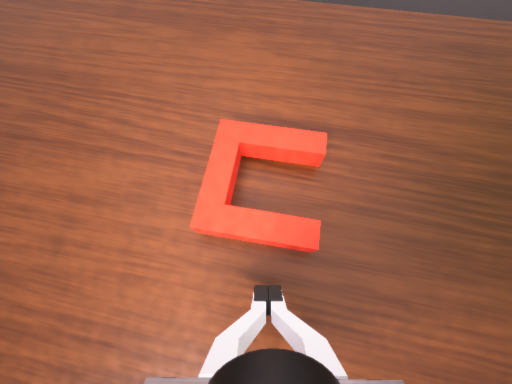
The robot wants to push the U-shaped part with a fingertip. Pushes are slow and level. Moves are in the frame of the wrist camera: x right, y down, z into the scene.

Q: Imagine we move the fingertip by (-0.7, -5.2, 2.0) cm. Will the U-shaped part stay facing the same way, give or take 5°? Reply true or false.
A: true

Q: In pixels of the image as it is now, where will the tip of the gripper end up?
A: (258, 222)

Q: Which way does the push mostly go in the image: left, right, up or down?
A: up

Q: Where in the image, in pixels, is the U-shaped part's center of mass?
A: (253, 180)

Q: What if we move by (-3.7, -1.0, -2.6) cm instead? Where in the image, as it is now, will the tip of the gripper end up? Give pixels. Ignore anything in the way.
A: (214, 295)

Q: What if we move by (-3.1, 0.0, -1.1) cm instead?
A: (225, 299)
